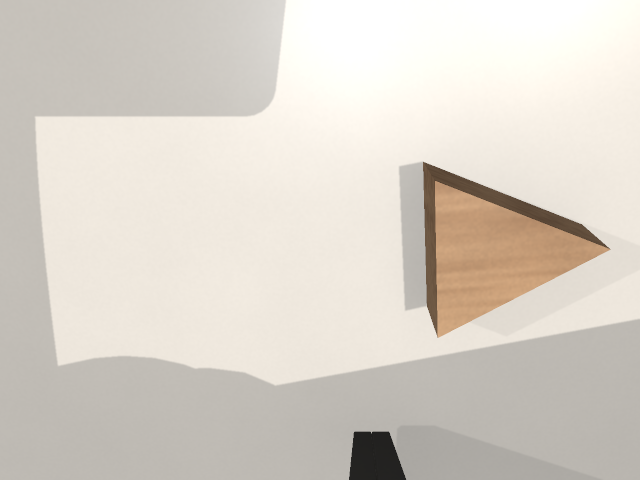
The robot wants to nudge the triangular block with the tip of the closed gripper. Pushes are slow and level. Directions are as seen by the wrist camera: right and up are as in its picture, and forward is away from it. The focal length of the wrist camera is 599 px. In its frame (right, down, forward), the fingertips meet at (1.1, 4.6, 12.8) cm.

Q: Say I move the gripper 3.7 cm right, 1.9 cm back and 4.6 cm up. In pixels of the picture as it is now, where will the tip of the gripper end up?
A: (582, 244)

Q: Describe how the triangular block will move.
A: It slides, and turns counterclockwise by about 15° (seen from above).
